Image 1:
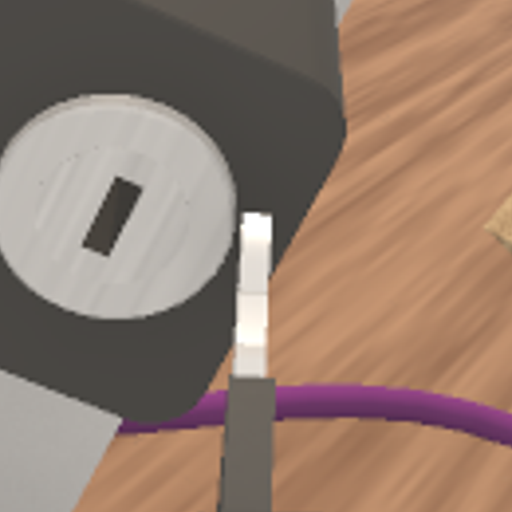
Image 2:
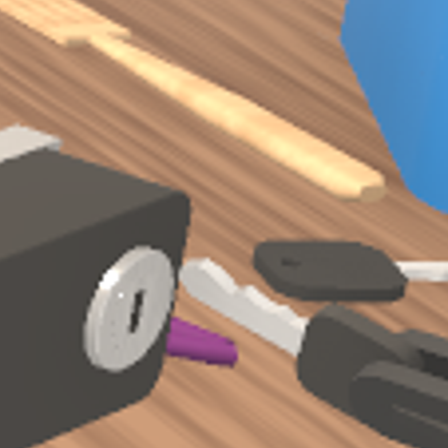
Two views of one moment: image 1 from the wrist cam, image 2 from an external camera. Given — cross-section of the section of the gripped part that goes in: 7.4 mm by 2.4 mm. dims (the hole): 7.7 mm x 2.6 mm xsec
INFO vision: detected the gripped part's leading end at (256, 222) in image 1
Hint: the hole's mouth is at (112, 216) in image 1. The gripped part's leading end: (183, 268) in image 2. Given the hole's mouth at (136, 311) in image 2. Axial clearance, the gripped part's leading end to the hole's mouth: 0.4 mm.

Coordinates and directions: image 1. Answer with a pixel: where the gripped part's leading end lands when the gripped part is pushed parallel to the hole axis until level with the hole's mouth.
(256, 220)
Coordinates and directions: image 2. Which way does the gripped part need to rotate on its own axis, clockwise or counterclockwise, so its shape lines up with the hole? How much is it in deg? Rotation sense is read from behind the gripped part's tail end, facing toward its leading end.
clockwise, 22°
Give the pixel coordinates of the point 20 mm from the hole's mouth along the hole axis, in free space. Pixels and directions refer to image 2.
(243, 349)
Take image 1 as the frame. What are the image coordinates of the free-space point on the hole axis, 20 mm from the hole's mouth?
(93, 342)
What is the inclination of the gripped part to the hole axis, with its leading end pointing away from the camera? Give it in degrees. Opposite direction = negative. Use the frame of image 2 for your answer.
-10
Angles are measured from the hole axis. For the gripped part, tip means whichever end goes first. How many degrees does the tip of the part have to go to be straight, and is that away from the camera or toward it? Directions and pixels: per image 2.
10°, away from the camera
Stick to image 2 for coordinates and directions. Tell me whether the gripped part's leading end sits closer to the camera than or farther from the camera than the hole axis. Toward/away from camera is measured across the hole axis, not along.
farther
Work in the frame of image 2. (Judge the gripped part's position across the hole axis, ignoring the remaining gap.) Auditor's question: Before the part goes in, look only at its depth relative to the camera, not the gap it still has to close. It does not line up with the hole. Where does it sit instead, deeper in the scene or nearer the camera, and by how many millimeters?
Deeper in the scene, 8 mm
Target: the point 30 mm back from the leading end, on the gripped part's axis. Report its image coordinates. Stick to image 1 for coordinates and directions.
(242, 500)
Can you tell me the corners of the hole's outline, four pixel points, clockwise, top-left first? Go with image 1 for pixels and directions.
(116, 175), (144, 187), (108, 257), (80, 245)
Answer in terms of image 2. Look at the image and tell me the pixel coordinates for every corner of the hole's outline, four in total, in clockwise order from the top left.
(135, 292), (144, 288), (137, 330), (127, 334)
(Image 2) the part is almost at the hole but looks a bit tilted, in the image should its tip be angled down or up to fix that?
its tip should be angled down.
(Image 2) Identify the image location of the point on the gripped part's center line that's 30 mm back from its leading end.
(341, 358)
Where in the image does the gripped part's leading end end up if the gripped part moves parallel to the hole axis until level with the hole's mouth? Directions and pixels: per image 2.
(181, 267)
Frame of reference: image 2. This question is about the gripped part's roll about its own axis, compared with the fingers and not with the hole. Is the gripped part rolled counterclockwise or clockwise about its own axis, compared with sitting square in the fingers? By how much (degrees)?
clockwise, 5°
